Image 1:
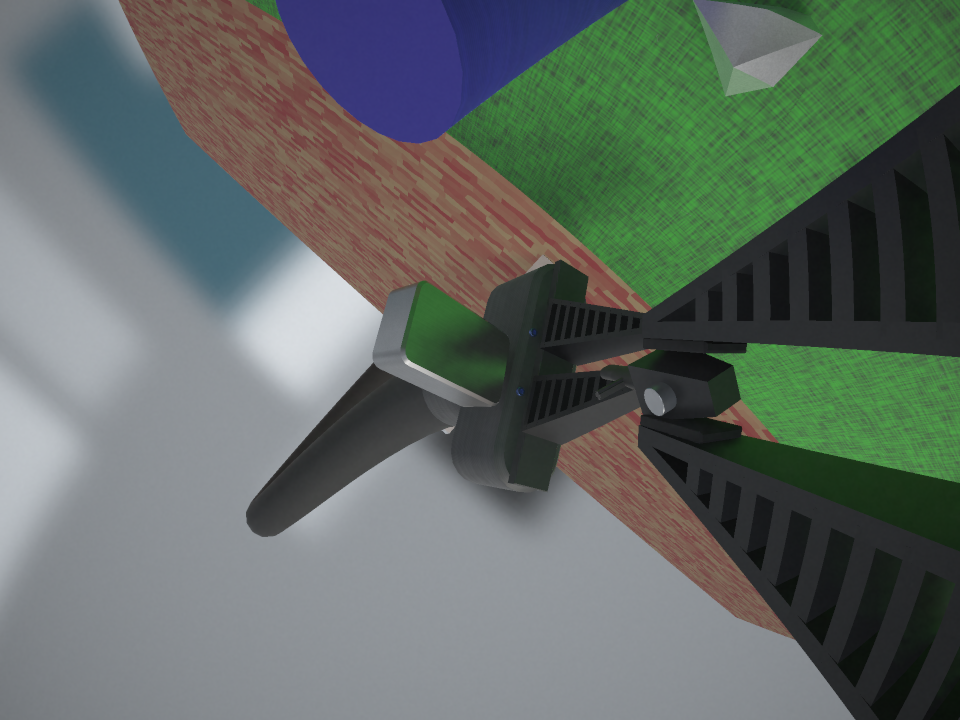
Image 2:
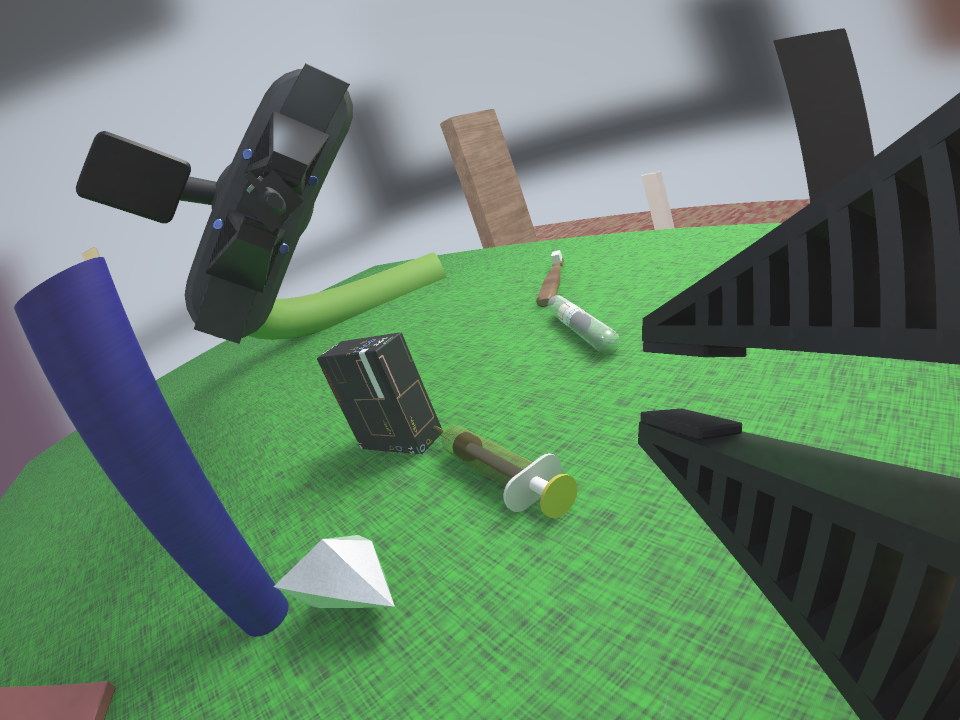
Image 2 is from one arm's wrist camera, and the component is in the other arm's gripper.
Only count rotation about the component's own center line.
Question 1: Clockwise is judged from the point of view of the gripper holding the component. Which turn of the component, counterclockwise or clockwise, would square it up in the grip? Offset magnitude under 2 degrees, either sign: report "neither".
Clockwise
